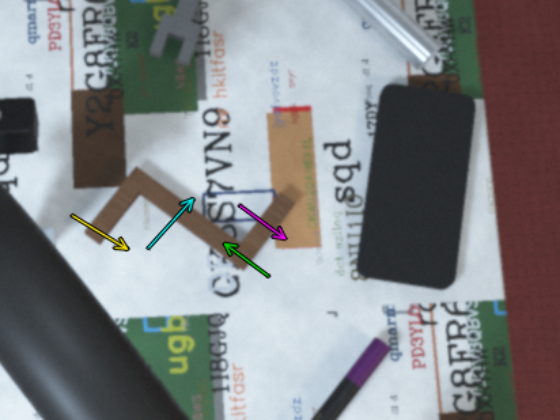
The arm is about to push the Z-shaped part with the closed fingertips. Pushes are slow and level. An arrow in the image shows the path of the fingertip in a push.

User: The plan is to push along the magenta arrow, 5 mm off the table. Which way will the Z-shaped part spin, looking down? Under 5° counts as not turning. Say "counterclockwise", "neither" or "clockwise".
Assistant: clockwise
